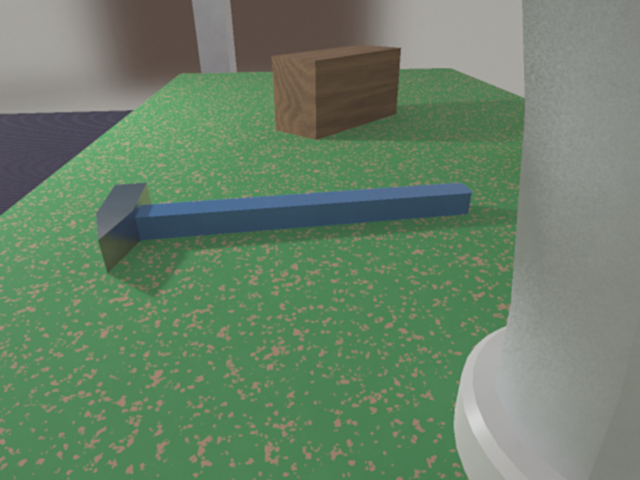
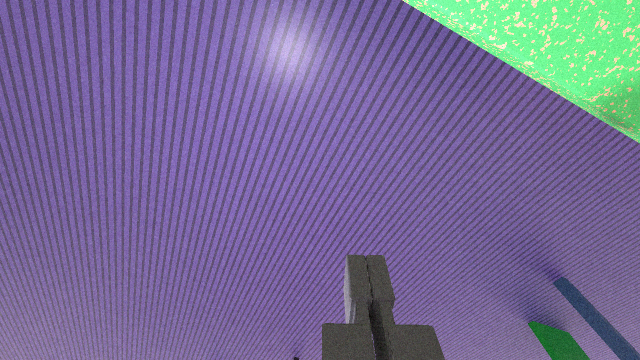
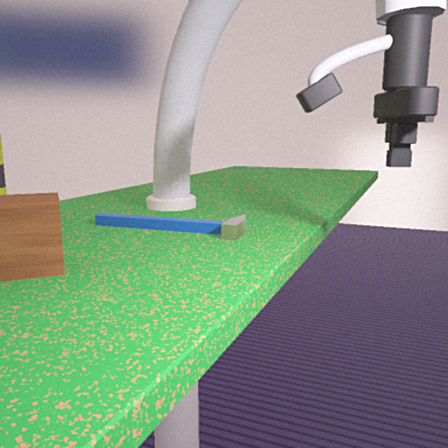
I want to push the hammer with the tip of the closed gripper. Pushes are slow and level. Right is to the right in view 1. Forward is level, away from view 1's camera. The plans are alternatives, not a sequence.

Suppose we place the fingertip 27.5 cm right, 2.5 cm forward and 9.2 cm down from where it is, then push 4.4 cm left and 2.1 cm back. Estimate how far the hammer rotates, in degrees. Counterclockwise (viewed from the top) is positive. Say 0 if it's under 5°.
-21

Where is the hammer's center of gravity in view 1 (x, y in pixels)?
(153, 216)

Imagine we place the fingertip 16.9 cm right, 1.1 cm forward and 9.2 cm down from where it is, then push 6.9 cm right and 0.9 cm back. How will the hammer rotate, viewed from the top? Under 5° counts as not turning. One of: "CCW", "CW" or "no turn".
CW

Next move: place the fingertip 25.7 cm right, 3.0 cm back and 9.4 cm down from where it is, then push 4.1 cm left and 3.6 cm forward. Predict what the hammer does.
It slides, and turns counterclockwise by about 20° (seen from above).

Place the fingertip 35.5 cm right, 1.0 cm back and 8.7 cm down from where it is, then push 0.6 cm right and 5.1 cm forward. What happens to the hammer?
It slides, and turns counterclockwise by about 15° (seen from above).

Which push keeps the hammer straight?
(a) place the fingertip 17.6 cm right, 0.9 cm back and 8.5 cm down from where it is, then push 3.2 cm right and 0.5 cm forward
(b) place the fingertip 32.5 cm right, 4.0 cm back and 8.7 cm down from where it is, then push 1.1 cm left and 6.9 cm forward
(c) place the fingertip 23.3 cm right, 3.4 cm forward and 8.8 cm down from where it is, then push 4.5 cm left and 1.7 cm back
(a)

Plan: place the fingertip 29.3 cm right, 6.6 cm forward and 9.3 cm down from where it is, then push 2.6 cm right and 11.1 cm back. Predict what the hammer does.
It slides, and turns clockwise by about 40° (seen from above).

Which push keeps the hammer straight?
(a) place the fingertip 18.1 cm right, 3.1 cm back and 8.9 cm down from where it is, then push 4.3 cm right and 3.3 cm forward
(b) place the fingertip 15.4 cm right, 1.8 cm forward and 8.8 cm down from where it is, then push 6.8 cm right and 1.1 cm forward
(a)

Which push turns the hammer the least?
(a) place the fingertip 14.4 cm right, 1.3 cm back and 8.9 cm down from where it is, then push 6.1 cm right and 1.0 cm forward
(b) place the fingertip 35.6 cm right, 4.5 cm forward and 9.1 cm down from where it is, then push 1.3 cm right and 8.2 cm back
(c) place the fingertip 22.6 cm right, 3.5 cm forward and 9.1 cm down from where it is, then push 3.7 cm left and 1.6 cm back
(a)
